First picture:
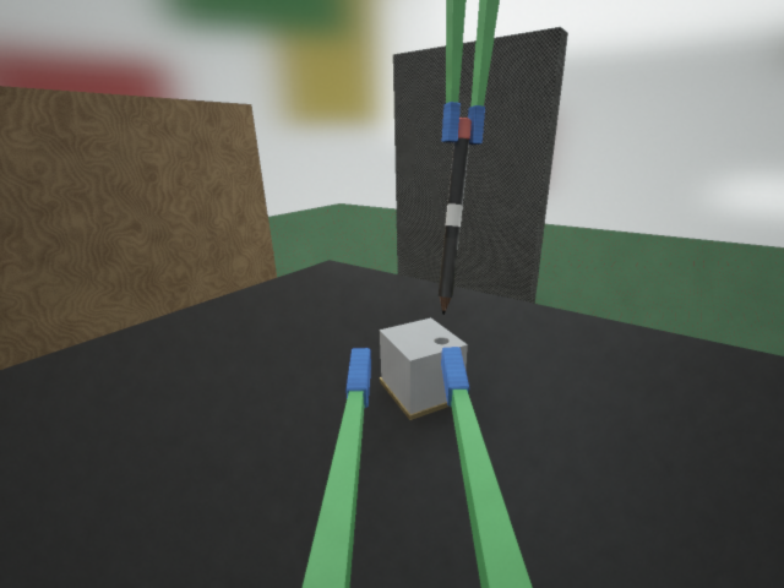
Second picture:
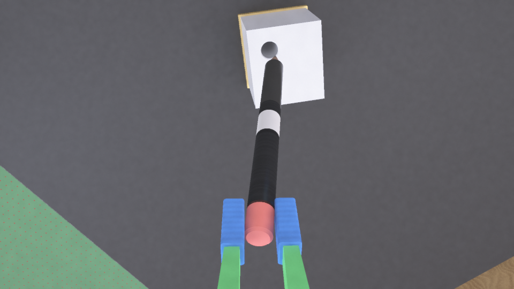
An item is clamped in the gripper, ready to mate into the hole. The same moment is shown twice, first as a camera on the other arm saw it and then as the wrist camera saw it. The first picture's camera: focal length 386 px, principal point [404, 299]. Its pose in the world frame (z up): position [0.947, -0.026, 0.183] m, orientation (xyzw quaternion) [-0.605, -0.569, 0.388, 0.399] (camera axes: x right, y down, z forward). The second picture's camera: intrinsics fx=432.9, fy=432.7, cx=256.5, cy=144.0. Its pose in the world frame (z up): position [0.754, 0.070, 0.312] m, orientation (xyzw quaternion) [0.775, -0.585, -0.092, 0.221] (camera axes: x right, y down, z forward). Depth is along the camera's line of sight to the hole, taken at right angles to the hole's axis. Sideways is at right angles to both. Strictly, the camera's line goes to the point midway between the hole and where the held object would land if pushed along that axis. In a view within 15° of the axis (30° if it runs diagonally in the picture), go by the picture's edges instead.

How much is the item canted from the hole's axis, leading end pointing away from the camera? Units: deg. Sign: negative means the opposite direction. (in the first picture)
-16
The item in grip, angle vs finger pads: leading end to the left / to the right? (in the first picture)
left
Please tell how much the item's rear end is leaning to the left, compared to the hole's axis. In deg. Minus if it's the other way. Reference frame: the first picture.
-4
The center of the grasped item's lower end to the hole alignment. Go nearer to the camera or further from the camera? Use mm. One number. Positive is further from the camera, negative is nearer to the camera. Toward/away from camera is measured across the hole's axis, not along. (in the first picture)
+1.9
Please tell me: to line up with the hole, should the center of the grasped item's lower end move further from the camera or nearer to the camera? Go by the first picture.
further
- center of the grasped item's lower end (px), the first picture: [443, 314]
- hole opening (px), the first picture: [441, 340]
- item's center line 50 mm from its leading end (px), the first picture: [451, 243]
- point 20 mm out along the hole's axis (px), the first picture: [442, 315]
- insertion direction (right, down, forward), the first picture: [0.01, 0.92, 0.38]
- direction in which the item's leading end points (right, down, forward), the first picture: [-0.09, 0.99, 0.12]
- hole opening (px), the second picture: [269, 50]
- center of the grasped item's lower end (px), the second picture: [275, 56]
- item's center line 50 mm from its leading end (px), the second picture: [270, 104]
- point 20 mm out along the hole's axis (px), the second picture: [274, 59]
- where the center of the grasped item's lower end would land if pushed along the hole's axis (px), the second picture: [269, 46]
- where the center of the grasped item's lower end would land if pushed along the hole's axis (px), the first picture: [442, 341]
